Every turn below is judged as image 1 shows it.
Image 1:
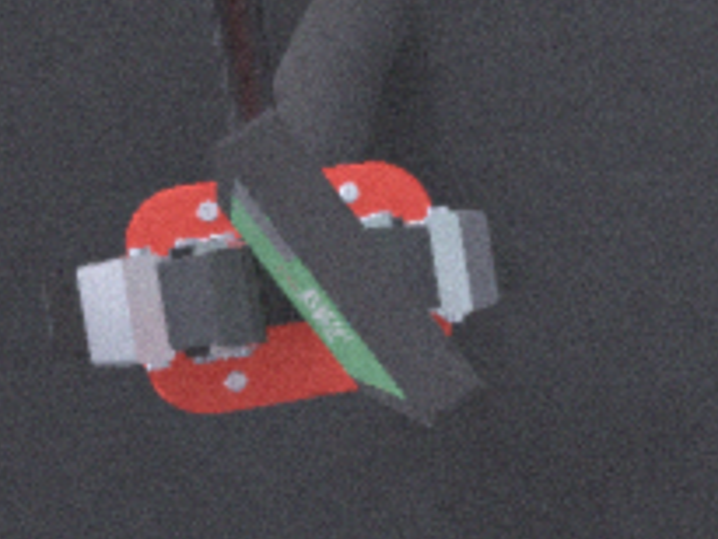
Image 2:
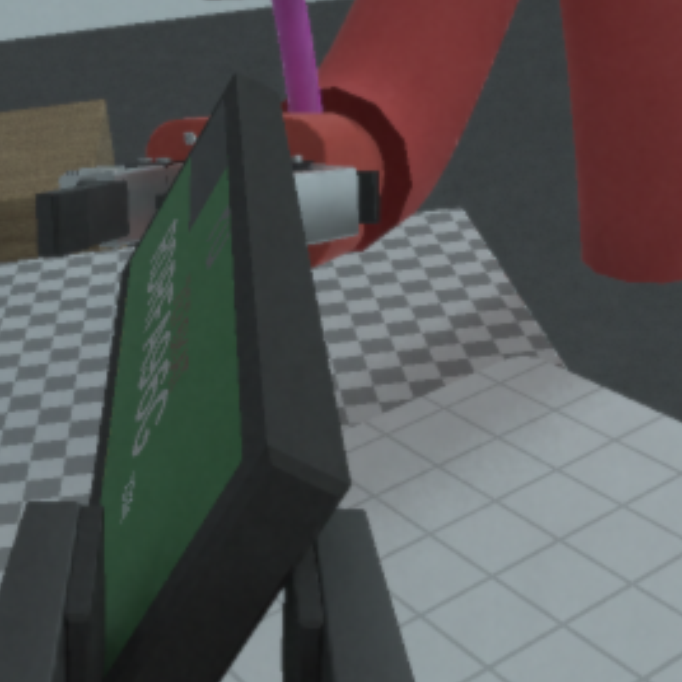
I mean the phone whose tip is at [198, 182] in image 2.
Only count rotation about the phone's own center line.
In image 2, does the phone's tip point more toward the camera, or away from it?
away
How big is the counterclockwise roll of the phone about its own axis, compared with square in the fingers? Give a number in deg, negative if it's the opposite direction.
27
